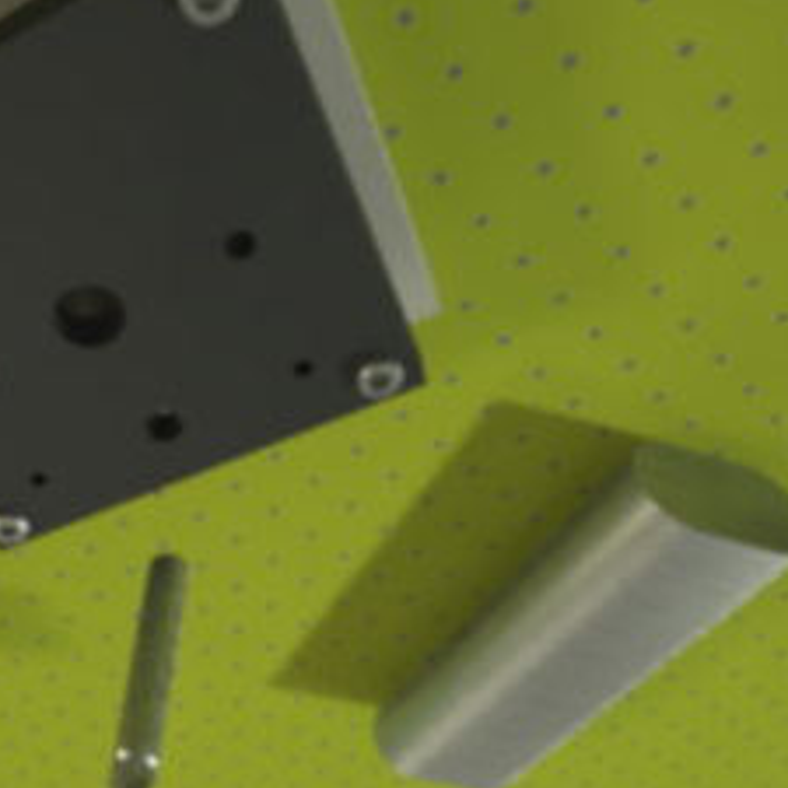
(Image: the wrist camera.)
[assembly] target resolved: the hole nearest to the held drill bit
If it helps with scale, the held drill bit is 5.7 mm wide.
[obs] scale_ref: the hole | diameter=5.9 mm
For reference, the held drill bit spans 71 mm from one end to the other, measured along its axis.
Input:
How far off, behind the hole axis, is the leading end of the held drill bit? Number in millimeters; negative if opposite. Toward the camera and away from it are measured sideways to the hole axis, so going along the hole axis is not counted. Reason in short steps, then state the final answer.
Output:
Leading end at (169, 564), hole at (164, 427)
Gap along the axis ≈ 28.9 mm
Pushed straight in, it lands at (164, 414)
Its miss has a component of 12.6 px toward the viewer
Scale that way ≈ 5.13 px/mm
Offset = 12.6 / 5.13 = 2.5 mm
So: -2.5
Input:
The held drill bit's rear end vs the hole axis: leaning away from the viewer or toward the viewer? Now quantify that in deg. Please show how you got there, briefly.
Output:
If it were straight, the held drill bit would be seen about 50° from end-on
It's seen about 50° from end-on
Its rear end leans 50 - 50 = 0°
So: 0 deg
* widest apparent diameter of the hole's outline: 39 px
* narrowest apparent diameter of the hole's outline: 30 px
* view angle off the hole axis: 43 deg
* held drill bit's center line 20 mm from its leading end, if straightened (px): (174, 686)
